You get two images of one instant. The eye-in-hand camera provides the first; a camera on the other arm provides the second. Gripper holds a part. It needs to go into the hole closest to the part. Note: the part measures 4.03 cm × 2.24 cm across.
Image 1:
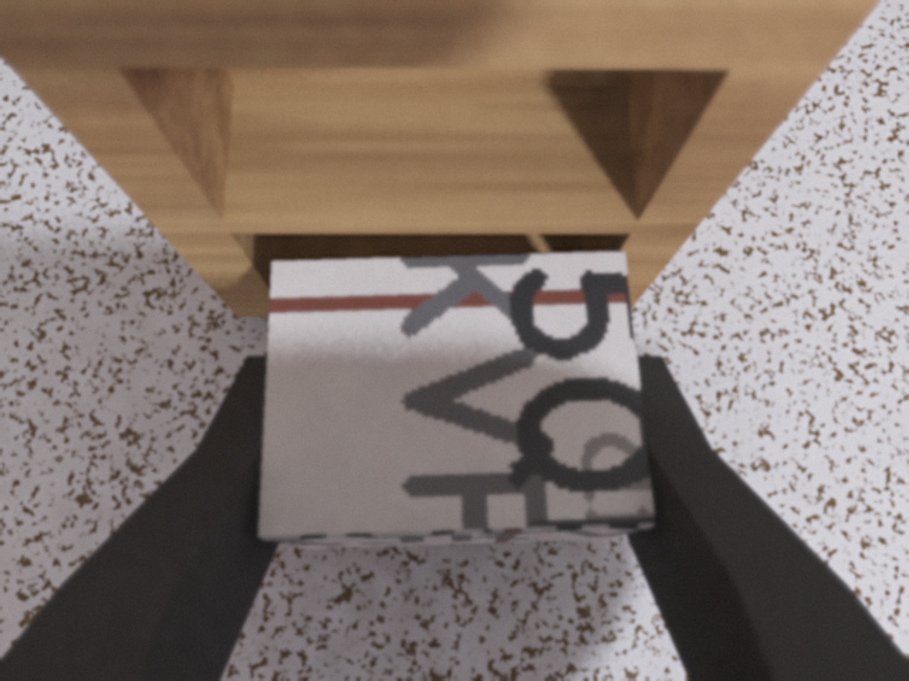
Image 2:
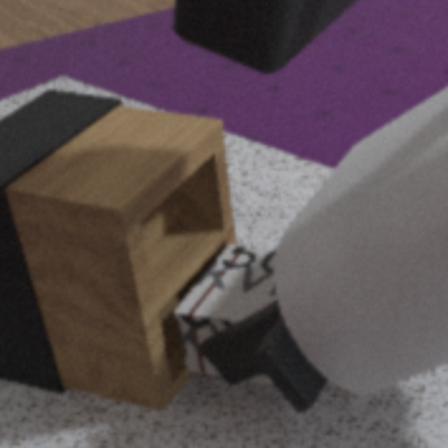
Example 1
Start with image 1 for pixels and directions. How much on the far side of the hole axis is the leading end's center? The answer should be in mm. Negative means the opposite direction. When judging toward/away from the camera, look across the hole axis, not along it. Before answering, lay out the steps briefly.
Image 1: leading end at (449, 290), hole at (433, 275)
Image 2: leading end at (209, 305), hole at (199, 309)
Let g be the gap along the axis, d the offset away from image 1's camera, and s the offset to the right in image 1
s ≈ 2.1 mm
In image 1 it looks 2.0 mm out along the axis: 0.94 g + 0.34 d = 2.0
In image 2 it looks -1.9 mm across the axis (down is positive): 0.79 d - 0.62 s = -1.9
Solving: g = 2.4 mm, d = -0.8 mm
Final answer: -0.8
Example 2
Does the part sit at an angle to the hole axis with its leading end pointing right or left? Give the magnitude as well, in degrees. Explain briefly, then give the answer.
Leading end at (449, 290)
30 mm back along its center line: (456, 530)
If it were straight, that would be at (451, 531)
The difference has a component of 5.7 px right
At about 8.54 px/mm, that's 5.7 / 8.54 = 0.7 mm
Its back end leans asin(0.7 / 30) = 1° that way, so its leading end points left
Final answer: Left, 1°
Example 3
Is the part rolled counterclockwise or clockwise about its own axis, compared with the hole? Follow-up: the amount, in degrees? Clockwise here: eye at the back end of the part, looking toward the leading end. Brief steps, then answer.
Across its leading end, its midline runs from (292, 295) to (605, 286)
Matched to the hole, that would run from (292, 294) to (605, 287)
So it's rolled about 1° counterclockwise
Final answer: Counterclockwise, 1°
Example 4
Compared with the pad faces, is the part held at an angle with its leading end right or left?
Left
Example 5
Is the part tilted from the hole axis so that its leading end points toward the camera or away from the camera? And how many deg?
Away, 3°
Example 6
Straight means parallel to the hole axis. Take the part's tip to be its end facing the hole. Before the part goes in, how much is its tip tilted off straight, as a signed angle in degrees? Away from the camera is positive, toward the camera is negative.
+3°
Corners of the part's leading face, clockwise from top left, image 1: (272, 259), (624, 249), (590, 316), (309, 324)
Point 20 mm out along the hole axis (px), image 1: (433, 427)
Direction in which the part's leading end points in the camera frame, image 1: [-0.03, -0.95, 0.31]
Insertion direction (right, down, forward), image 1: [-0.01, -0.97, 0.26]
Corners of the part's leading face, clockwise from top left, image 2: (229, 244), (239, 300), (187, 370), (173, 311)
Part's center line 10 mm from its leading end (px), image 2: (236, 309)
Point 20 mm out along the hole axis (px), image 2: (255, 321)
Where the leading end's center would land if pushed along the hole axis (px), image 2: (202, 304)
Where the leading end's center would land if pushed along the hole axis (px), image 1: (449, 273)
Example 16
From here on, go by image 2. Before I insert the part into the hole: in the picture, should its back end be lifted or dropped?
Dropped
